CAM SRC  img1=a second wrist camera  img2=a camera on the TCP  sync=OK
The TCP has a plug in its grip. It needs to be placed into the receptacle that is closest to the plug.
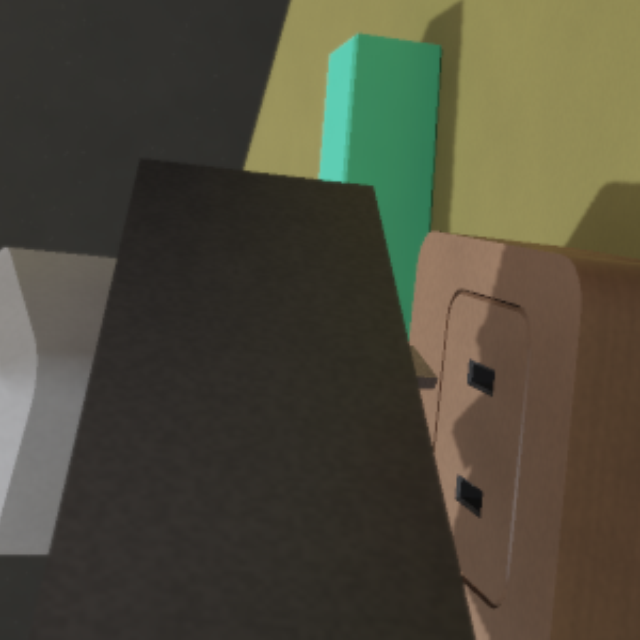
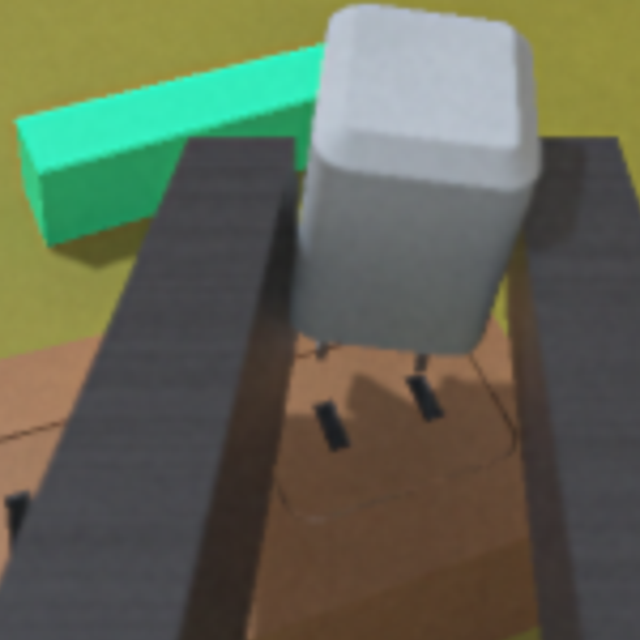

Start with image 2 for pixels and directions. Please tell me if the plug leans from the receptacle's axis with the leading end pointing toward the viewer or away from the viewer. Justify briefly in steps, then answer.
Leading end at (371, 344)
30 mm back along its center line: (405, 196)
If it were straight, that would be at (382, 157)
The difference has a component of 32.9 px toward the viewer
At about 5.49 px/mm, that's 32.9 / 5.49 = 6.0 mm
Its rear end leans asin(6.0 / 30) = 12° that way, so its leading end points away from the viewer
So: away
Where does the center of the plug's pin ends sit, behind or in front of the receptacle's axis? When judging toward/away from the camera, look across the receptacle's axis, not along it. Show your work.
Image 2: leading end at (371, 344), receptacle at (379, 410)
Image 1: leading end at (408, 415), receptacle at (474, 436)
Let g be the gap along the axis, d the offset away from image 2's camera, and s the offset to the right in image 2
s ≈ -1.5 mm
In image 2 it looks 7.7 mm out along the axis: 0.65 g + 0.76 d + 0.01 s = 7.7
In image 1 it looks 7.4 mm out along the axis: 0.93 g + 0.31 d - 0.21 s = 7.4
Solving: g = 5.9 mm, d = 5.1 mm
So: behind
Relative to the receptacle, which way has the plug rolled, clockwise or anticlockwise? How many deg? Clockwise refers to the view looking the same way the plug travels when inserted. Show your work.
Across its leading end, its midline runs from (317, 338) to (425, 351)
Matched to the receptacle, that would run from (319, 359) to (421, 331)
So it's rolled about 24° clockwise
So: 24 degrees clockwise
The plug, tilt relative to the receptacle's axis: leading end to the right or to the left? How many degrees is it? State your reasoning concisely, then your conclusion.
Leading end at (371, 344)
30 mm back along its center line: (405, 196)
If it were straight, that would be at (382, 157)
The difference has a component of 25.2 px to the right
At about 8.67 px/mm, that's 25.2 / 8.67 = 2.9 mm
Its rear end leans asin(2.9 / 30) = 6° that way, so its leading end points to the left
So: 6 degrees left
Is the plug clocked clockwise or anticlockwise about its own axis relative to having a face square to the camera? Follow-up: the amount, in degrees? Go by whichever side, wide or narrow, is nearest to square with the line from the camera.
8 degrees anticlockwise
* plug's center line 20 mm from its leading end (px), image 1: (247, 406)
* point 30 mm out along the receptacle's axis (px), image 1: (205, 412)
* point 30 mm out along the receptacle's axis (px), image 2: (390, 226)
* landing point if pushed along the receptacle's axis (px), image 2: (369, 378)
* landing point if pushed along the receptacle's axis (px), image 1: (458, 419)
